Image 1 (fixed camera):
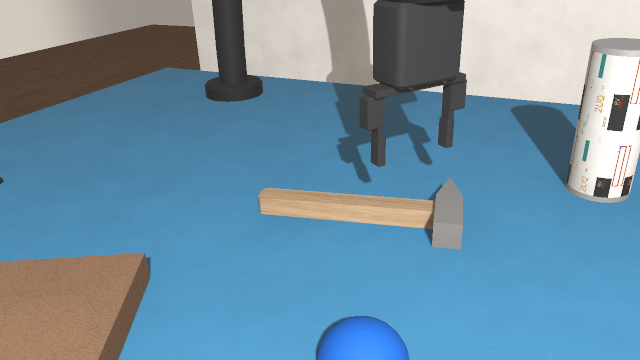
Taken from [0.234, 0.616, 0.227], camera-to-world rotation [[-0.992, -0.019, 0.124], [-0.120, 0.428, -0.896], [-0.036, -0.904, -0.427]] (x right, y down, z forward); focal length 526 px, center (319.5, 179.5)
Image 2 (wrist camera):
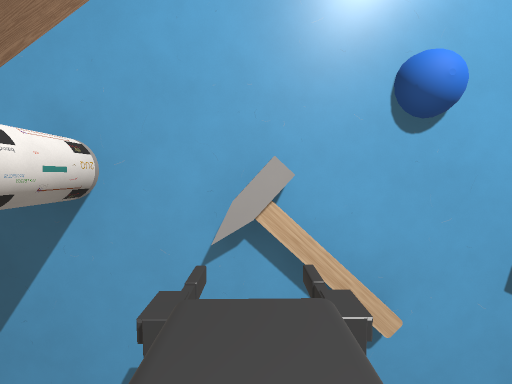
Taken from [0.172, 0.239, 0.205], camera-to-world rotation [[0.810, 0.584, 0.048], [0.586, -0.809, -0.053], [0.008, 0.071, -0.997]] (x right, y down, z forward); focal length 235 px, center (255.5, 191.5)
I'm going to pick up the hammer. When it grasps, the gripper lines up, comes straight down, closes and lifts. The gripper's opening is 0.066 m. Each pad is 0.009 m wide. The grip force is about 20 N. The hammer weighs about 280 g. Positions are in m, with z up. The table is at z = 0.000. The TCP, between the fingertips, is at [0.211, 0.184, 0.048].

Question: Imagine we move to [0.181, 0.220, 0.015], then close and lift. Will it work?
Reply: Yes.

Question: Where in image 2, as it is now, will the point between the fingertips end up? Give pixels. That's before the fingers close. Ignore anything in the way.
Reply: [249, 200]

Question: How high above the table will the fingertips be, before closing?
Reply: 0.015 m

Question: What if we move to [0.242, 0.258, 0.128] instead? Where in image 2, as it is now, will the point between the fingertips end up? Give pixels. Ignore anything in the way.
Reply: [457, 251]

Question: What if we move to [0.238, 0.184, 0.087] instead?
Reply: [295, 333]

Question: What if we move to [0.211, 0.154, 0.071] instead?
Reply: [225, 330]

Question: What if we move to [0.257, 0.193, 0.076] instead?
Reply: [328, 326]
